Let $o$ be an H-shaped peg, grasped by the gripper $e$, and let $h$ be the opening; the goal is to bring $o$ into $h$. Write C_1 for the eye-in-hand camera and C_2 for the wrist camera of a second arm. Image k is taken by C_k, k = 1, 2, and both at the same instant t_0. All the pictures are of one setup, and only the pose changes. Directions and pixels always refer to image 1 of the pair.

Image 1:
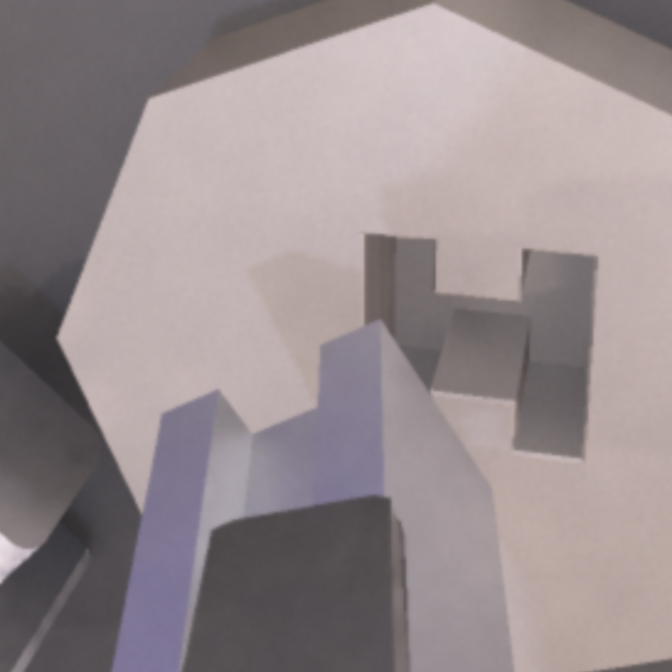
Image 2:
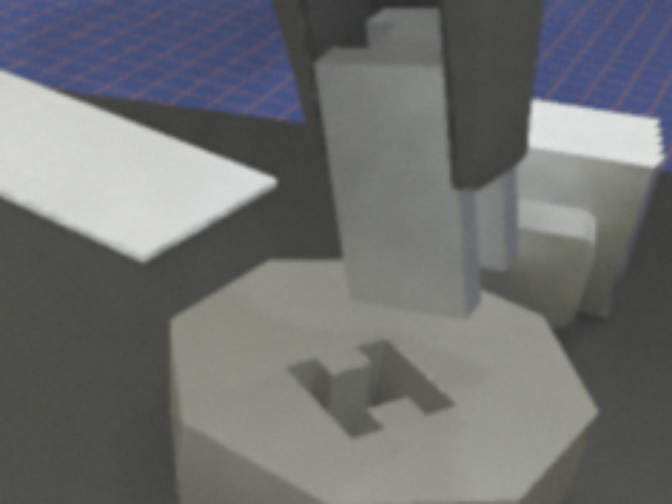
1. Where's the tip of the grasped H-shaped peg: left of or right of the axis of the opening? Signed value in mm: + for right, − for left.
-13
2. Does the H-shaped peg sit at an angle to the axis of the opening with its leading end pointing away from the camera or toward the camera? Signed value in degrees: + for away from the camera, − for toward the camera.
-5
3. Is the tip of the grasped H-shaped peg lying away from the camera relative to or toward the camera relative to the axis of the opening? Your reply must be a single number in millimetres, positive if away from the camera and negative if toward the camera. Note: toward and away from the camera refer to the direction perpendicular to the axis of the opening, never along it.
+4
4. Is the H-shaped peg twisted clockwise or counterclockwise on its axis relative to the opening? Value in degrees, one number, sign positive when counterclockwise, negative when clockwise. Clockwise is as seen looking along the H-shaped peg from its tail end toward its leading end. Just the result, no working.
+28
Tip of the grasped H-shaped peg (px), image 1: [329, 451]
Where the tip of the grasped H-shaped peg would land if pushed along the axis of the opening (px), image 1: [374, 339]

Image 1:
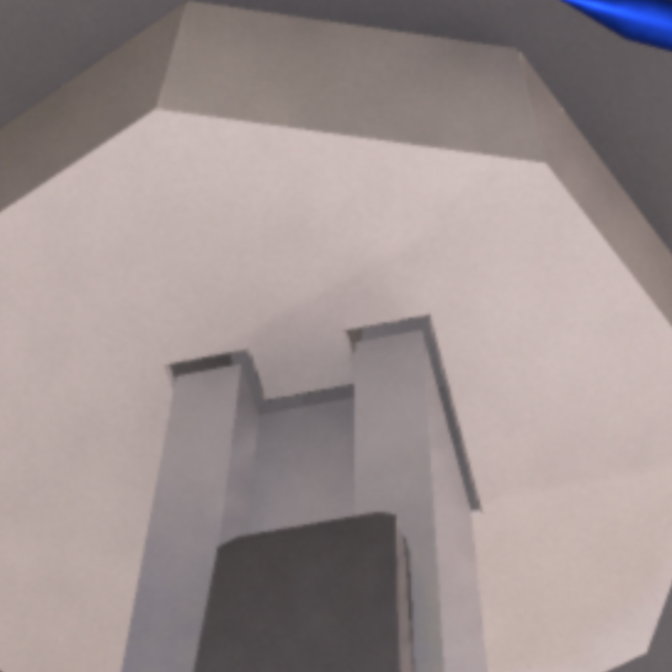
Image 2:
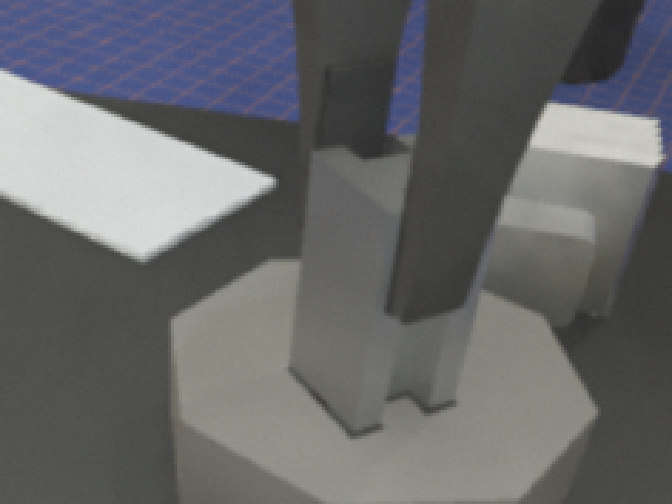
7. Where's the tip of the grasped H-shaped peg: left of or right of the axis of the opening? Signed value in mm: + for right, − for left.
0
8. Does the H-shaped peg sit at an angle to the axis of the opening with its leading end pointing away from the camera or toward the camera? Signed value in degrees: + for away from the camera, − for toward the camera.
0
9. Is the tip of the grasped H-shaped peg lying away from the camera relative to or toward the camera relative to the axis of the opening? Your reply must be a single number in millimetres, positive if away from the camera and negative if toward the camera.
0
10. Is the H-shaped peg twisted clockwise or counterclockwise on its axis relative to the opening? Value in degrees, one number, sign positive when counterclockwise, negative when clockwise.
0
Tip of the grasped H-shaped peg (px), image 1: [328, 447]
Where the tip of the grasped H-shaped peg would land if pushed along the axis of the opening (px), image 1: [328, 442]
